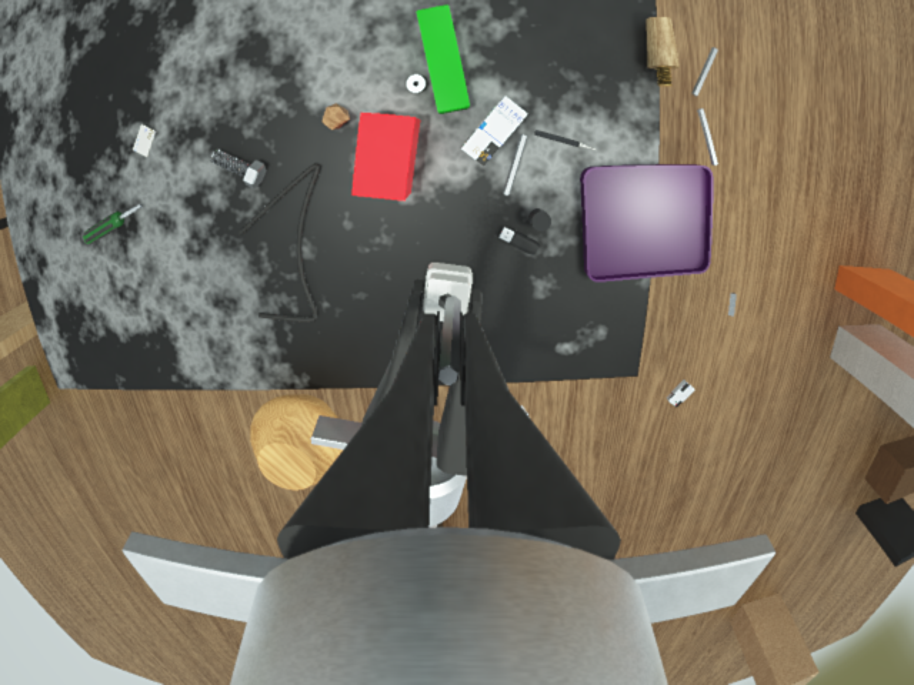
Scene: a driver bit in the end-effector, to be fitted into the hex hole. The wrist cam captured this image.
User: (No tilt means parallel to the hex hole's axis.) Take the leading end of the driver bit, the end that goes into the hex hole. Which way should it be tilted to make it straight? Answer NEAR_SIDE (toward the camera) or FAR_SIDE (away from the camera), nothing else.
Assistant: FAR_SIDE
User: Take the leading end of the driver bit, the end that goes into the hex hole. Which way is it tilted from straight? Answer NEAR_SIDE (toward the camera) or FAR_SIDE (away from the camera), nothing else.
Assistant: NEAR_SIDE
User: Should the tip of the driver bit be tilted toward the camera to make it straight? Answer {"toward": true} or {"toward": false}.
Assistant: {"toward": false}
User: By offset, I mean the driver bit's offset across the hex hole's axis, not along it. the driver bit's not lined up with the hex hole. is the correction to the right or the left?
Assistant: to the left
